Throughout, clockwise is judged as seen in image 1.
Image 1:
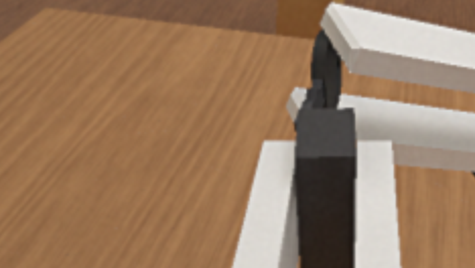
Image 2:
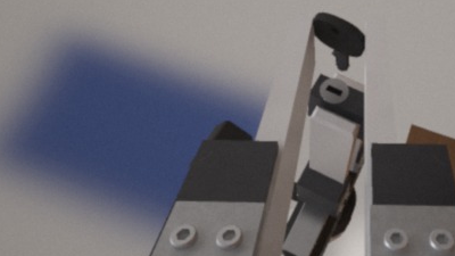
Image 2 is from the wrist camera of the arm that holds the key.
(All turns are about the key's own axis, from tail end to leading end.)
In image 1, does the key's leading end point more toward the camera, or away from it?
Toward
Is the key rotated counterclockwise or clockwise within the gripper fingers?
Counterclockwise
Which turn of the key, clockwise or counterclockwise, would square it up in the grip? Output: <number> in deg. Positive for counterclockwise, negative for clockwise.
-26
